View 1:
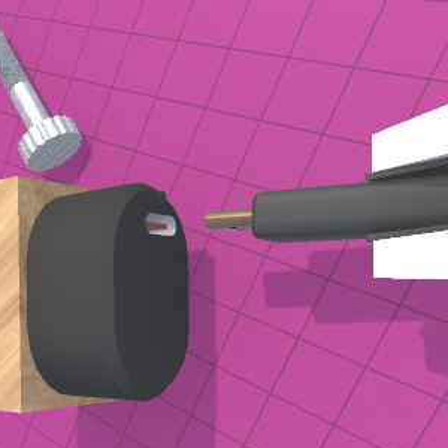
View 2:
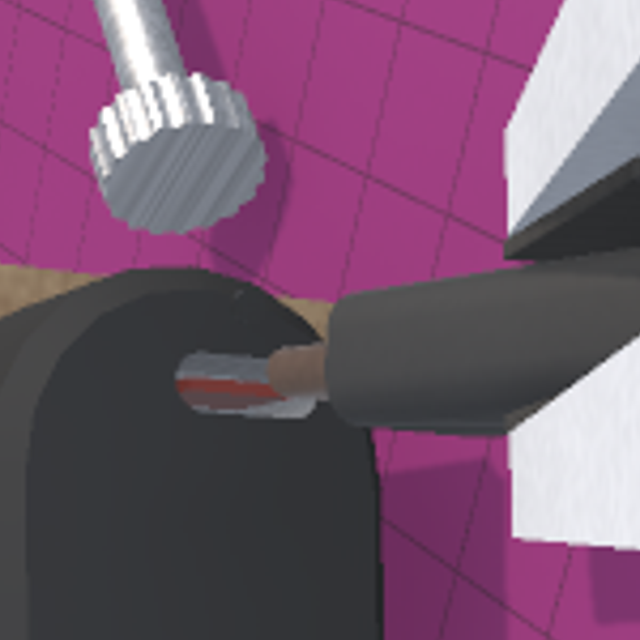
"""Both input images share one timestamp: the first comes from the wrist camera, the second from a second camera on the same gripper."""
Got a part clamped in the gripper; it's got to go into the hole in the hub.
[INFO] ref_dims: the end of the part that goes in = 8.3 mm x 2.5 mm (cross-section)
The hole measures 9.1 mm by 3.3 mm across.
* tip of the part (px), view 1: [213, 221]
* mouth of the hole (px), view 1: [161, 224]
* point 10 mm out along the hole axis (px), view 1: [224, 216]
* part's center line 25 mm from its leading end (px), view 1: [421, 207]
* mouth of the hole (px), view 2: [248, 386]
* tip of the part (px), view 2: [327, 377]
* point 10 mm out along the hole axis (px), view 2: [344, 362]
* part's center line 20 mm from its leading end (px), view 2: [598, 347]
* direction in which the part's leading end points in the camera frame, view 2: [-0.69, -0.04, 0.72]
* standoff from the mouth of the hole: 8.5 mm
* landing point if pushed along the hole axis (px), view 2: [246, 396]
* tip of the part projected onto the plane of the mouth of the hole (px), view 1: [160, 228]
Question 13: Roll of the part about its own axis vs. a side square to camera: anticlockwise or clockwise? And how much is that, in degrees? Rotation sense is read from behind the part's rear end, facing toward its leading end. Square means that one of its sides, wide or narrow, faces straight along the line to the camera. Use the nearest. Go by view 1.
clockwise, 6.5°
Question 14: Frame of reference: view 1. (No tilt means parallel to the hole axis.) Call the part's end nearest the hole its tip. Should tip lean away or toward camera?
away
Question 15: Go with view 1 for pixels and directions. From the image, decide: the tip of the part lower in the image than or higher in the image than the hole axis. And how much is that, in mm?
lower, 0.6 mm
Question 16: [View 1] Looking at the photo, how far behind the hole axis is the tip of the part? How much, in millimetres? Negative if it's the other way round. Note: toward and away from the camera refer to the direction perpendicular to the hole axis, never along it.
-0.2
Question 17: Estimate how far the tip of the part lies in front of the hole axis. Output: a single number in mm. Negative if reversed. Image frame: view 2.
0.3
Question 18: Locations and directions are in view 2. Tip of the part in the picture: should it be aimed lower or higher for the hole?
lower
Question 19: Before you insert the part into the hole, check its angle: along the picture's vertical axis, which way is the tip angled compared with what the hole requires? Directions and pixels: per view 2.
Up
